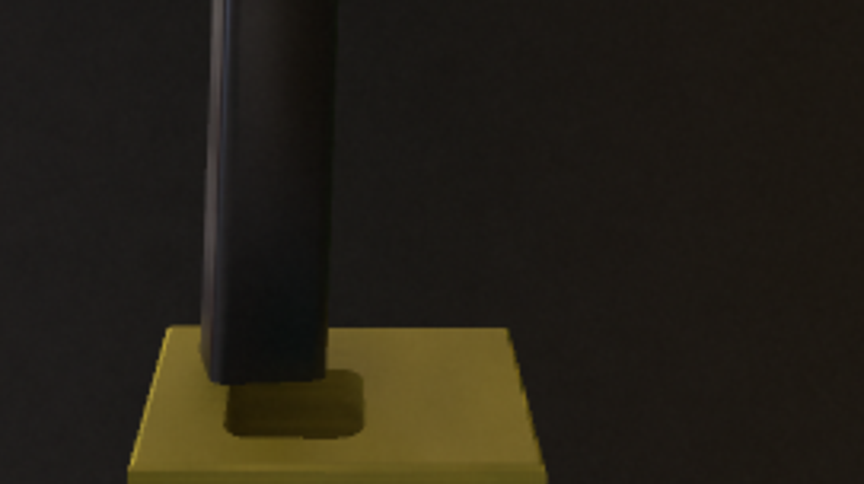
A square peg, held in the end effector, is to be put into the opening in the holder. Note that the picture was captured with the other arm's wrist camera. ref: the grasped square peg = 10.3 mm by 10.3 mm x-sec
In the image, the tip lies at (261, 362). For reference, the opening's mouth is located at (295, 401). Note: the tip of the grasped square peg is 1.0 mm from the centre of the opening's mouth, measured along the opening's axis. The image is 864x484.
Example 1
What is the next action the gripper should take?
Tilt the square peg's back end 8.0 degrees nearer to the camera, pivoting on its tip. Twist it 12.0 degrees clockwise, as seen from its back end. Shift the square peg 3 mm to the right and 5 mm nearer to the camera. Then guide it straight in.
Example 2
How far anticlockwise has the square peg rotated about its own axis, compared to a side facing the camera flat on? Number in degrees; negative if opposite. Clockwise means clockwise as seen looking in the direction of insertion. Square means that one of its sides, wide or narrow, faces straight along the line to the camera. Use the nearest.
9.5
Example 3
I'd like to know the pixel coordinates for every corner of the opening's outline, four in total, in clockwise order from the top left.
(232, 368), (363, 368), (365, 438), (221, 438)
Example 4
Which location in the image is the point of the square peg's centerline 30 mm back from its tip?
(273, 25)
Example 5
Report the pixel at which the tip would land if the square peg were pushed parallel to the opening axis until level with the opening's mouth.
(261, 373)
